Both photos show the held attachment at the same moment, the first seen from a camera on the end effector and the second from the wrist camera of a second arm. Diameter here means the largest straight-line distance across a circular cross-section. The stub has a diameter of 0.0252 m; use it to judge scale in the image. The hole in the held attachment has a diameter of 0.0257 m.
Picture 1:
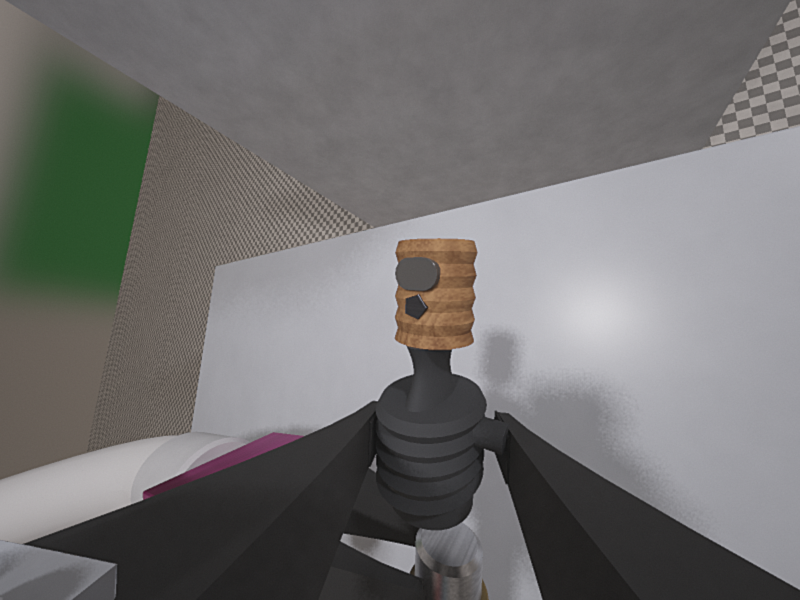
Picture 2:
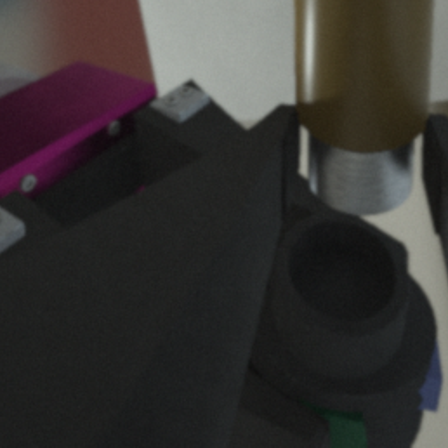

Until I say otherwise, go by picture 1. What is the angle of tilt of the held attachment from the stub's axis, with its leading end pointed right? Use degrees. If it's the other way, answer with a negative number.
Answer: 0
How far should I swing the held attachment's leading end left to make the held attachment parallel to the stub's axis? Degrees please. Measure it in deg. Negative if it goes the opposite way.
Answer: 0
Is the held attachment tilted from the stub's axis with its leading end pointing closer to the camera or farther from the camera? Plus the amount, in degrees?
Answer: 5 degrees farther
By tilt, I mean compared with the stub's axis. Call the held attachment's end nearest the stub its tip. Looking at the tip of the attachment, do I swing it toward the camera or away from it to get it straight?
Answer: Toward
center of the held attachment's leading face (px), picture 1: [430, 492]
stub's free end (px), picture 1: [448, 539]
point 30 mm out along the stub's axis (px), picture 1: [451, 462]
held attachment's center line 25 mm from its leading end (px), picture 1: [431, 431]
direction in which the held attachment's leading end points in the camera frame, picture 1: [-0.01, 0.99, 0.12]
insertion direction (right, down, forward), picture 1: [-0.03, 1.00, 0.04]
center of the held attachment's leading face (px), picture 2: [342, 265]
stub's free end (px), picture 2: [359, 181]
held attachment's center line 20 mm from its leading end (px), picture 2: [335, 330]
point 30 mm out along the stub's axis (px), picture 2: [357, 284]
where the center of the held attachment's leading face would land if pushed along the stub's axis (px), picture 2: [342, 201]
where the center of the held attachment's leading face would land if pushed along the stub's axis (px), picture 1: [428, 537]
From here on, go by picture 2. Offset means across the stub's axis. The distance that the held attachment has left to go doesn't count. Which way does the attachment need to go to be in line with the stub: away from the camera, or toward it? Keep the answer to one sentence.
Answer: It needs to go away from the camera.
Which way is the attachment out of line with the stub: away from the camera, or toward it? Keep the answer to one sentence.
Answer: It is out of line toward the camera.
